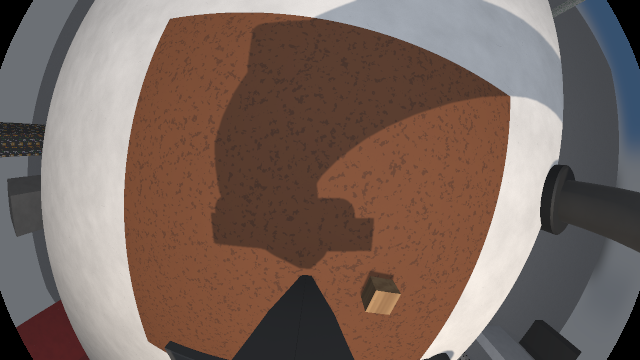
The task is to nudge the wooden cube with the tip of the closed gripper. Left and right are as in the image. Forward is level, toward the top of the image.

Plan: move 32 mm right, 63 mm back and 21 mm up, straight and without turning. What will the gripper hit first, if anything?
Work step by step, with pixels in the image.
Path of the gripper's tip: (306, 277) to (347, 350)
Height above the table: 12 mm to 33 mm
Nothing is in the way.
Answer: Nothing
